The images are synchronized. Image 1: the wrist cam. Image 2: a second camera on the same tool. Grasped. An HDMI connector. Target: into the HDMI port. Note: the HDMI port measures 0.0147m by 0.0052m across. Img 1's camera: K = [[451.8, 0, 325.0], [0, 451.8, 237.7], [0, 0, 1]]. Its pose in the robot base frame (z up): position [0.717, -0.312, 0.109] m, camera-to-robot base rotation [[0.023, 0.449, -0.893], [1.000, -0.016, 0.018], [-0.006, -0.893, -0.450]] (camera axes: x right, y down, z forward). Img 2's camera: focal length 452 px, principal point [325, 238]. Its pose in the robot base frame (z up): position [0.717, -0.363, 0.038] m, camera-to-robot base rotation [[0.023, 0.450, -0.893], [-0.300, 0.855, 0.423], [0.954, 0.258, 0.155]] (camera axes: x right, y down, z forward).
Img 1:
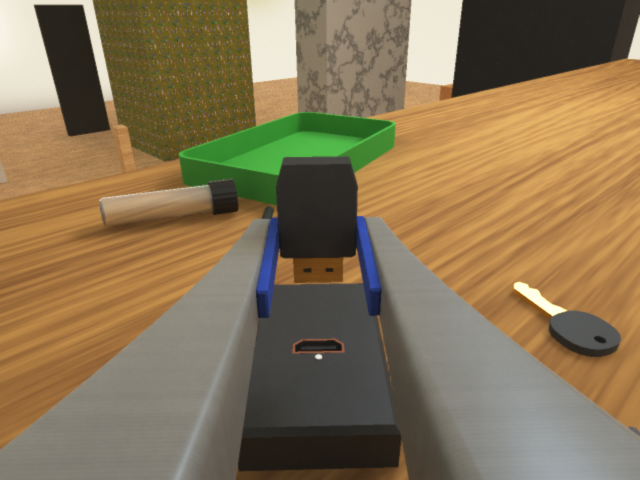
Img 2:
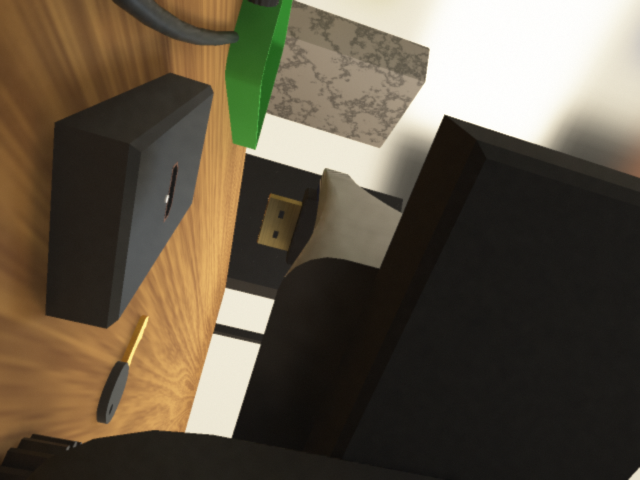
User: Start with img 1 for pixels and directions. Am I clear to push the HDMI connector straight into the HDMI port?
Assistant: Yes. It's lined up and straight, so push it straight in.
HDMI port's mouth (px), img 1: [318, 345]
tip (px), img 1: [318, 278]
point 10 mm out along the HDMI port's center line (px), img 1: [318, 320]
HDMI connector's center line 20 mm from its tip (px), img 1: [317, 215]
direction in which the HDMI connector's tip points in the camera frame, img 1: [0.01, 0.89, 0.45]
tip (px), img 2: [263, 217]
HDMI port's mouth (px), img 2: [171, 190]
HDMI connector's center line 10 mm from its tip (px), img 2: [299, 226]
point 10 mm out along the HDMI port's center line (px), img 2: [209, 201]
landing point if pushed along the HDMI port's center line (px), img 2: [171, 191]
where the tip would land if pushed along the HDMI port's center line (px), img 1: [319, 345]
